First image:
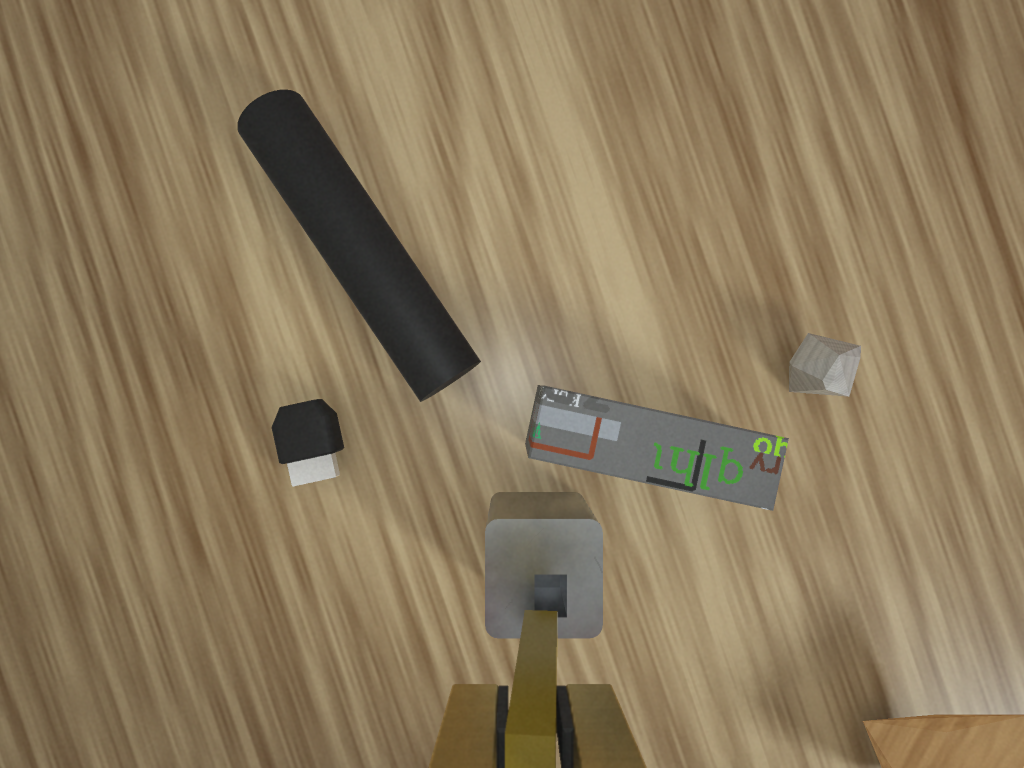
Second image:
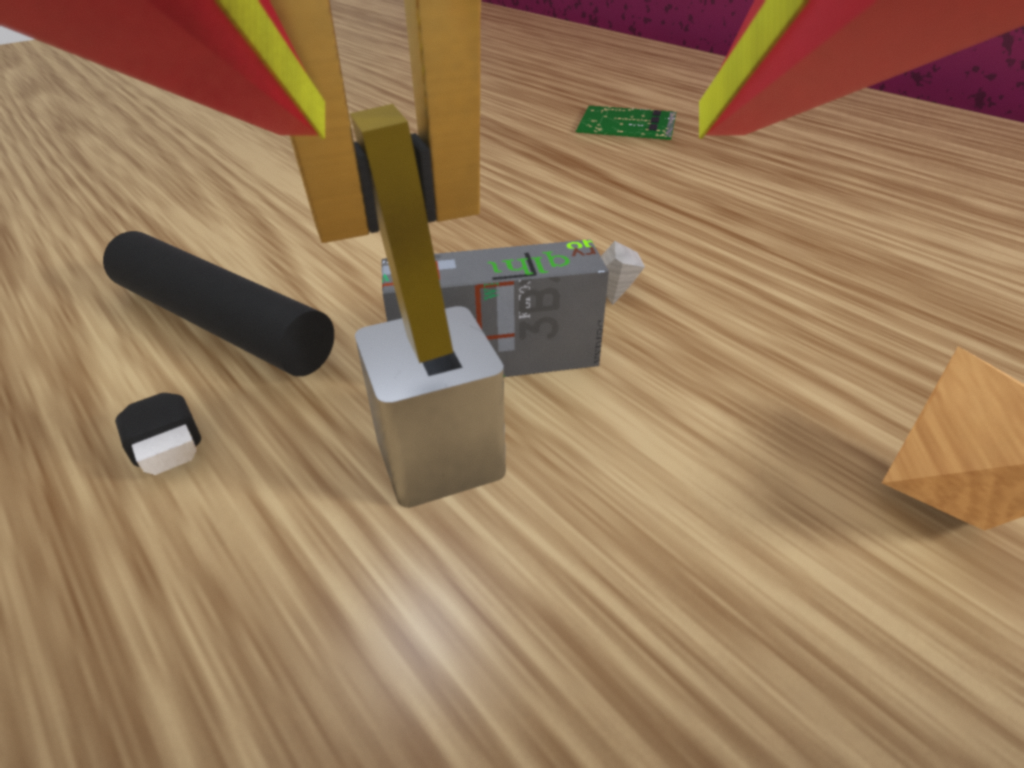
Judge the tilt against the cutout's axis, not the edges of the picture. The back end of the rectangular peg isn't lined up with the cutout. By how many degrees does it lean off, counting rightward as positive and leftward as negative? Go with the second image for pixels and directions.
-5°
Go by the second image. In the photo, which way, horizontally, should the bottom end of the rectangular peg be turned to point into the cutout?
Left
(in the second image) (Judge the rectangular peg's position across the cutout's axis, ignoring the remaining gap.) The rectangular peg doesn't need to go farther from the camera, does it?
Yes, it does.
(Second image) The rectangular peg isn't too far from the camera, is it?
No, it isn't.
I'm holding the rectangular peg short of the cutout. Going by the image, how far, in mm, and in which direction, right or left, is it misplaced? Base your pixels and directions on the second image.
2 mm, left
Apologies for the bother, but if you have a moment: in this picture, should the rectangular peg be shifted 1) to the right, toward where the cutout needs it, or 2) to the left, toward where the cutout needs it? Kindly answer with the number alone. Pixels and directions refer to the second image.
1
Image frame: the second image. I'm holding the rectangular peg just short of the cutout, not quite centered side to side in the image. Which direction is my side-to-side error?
Leftward.
